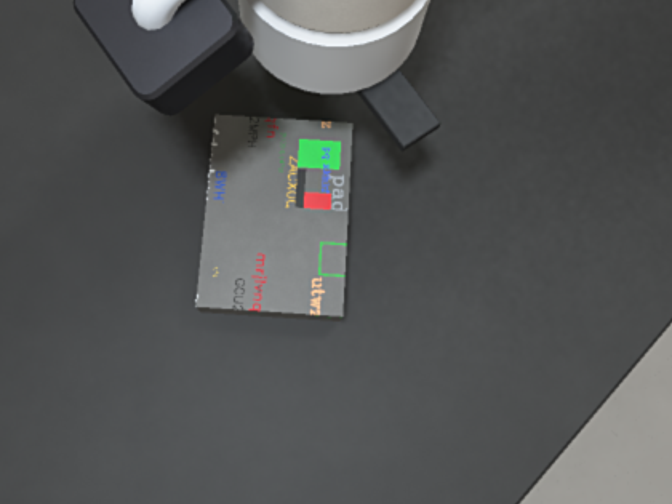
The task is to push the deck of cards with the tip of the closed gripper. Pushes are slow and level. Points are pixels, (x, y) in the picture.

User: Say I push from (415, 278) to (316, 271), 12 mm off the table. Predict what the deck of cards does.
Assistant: It slides, and turns clockwise by about 15° (seen from above).

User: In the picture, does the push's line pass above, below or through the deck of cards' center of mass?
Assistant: Below it

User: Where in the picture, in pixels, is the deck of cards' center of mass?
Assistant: (277, 217)

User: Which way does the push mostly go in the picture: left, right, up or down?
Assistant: left
